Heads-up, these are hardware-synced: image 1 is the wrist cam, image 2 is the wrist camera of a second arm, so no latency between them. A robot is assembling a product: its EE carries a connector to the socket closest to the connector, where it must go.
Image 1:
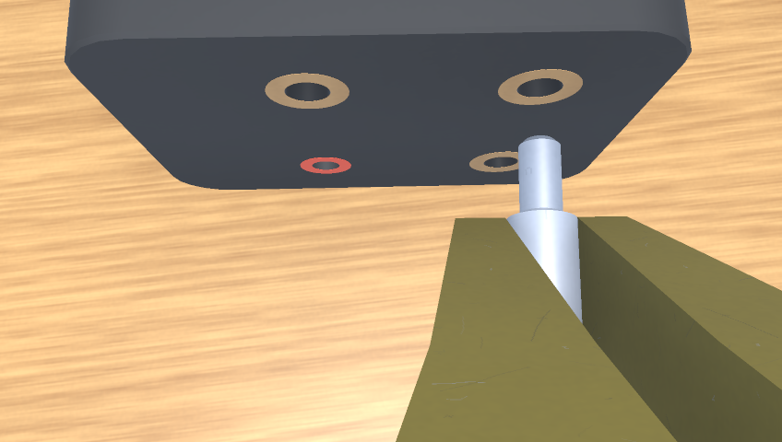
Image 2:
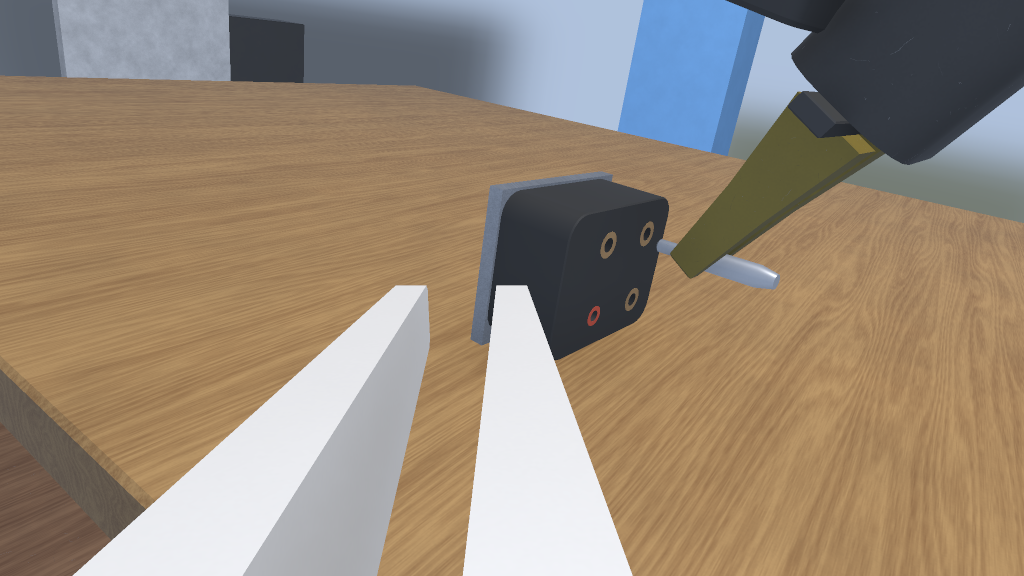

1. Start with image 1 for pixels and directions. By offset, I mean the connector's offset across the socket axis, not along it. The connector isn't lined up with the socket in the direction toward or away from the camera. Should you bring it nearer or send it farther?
Nearer
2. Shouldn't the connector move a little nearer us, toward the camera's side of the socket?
Yes
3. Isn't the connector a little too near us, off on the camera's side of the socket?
No
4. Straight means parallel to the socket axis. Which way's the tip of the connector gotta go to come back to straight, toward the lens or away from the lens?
Toward
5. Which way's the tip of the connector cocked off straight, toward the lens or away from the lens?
Away
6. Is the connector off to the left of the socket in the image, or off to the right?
It's off to the left.
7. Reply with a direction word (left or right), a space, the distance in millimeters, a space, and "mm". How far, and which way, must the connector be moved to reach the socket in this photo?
right 0.7 mm
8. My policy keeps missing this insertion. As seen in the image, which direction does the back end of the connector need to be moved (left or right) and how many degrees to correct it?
Right, 3 degrees
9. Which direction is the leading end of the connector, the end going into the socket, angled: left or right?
right
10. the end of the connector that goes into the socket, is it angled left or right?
right
